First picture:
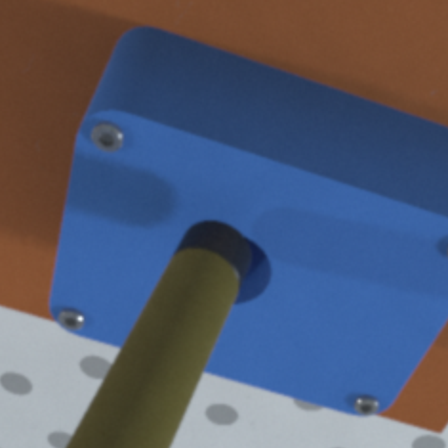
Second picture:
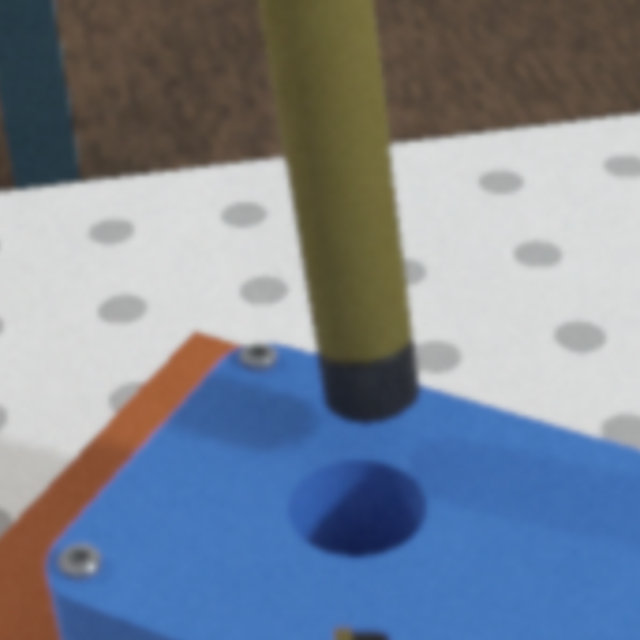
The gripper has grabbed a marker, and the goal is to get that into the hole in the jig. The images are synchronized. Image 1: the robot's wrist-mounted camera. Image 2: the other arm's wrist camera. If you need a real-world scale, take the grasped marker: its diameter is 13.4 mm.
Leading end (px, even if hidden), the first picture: (217, 249)
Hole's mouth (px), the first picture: (224, 269)
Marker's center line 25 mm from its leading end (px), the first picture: (177, 330)
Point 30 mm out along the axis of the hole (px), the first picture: (202, 377)
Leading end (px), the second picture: (372, 400)
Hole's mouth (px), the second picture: (357, 506)
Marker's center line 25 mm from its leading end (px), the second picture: (349, 239)
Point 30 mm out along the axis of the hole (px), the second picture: (353, 331)
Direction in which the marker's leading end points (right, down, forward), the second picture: [0.14, 0.82, 0.56]
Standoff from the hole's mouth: 8.8 mm
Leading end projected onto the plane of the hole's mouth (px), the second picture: (373, 448)
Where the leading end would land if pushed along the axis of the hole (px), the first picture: (224, 219)
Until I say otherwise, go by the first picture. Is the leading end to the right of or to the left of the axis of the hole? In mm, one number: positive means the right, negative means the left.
-2.1
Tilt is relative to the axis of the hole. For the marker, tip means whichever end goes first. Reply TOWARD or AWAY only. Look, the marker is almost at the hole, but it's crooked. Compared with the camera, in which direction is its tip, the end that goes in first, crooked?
AWAY
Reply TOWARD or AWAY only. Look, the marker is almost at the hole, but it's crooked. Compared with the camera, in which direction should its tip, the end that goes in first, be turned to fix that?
TOWARD
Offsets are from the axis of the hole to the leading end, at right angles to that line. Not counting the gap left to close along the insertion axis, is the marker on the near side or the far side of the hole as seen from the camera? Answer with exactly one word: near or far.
near
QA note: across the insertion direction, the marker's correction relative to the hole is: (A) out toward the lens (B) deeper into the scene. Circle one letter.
B
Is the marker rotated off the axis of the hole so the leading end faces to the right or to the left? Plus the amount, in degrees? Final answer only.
Right, 8°
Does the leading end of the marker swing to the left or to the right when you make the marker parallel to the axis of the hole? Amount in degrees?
Left, 8°
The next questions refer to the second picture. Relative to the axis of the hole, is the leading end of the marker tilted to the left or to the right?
Right
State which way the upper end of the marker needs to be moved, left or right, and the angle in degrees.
Right, 6 degrees
